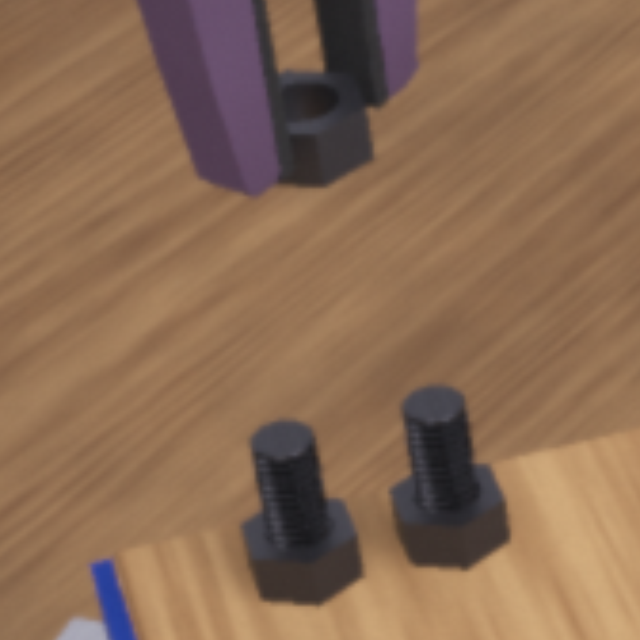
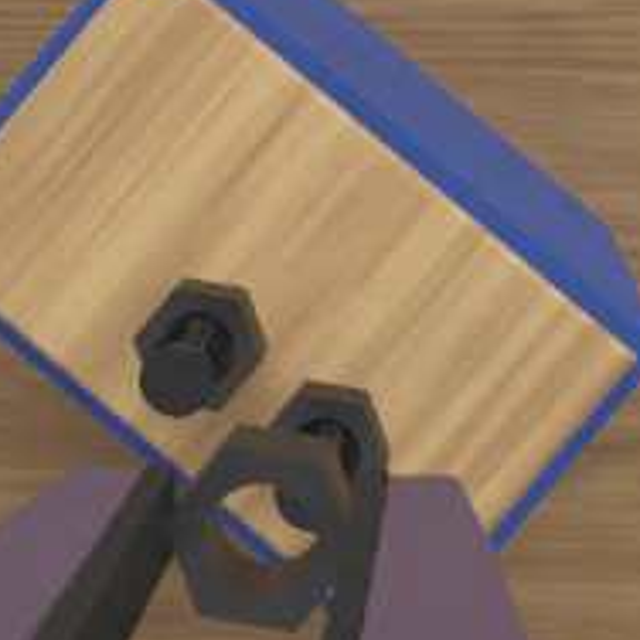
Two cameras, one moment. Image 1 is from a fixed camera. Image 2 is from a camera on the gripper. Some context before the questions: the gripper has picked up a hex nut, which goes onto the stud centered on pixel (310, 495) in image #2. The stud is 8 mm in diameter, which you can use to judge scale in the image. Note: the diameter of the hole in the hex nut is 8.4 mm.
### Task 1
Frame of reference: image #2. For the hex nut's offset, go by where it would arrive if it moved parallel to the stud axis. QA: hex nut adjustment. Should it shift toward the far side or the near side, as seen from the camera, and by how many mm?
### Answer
Far side, 12.4 mm
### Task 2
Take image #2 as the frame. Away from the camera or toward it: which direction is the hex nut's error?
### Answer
Toward the camera.
